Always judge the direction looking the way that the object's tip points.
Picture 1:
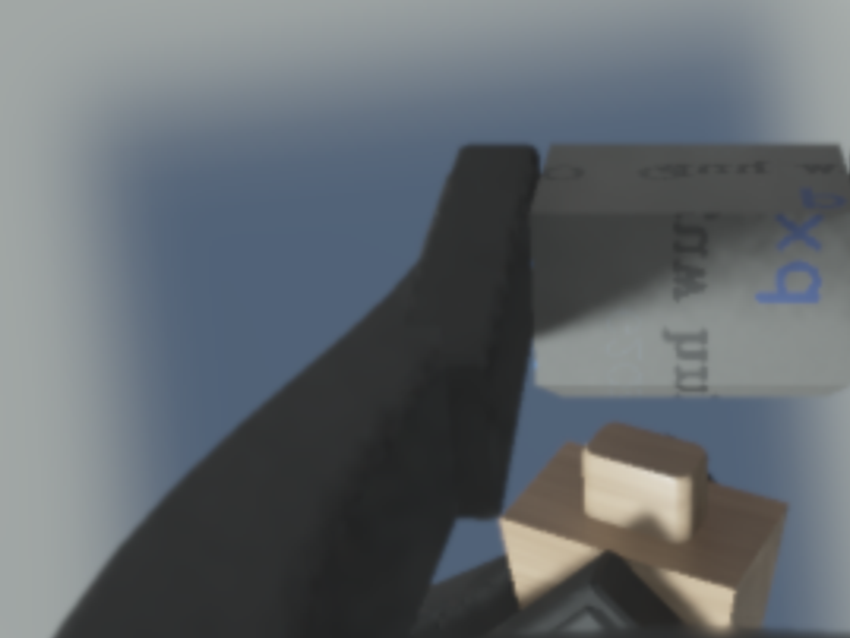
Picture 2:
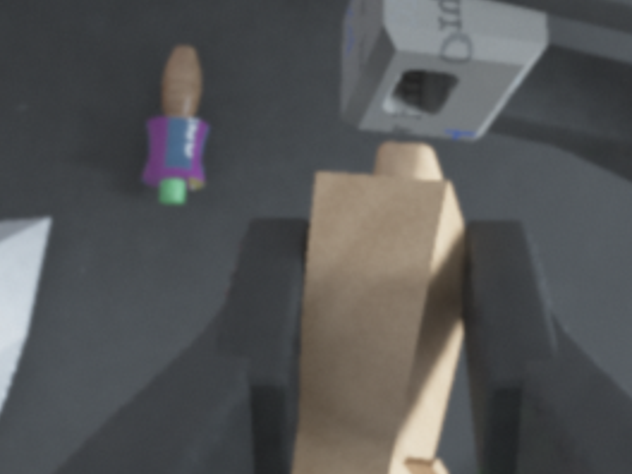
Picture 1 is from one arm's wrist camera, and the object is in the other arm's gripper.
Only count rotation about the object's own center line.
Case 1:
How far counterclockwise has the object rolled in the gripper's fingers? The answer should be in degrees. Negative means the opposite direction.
11
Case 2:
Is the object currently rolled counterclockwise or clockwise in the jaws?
Counterclockwise
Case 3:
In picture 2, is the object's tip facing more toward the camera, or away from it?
Away
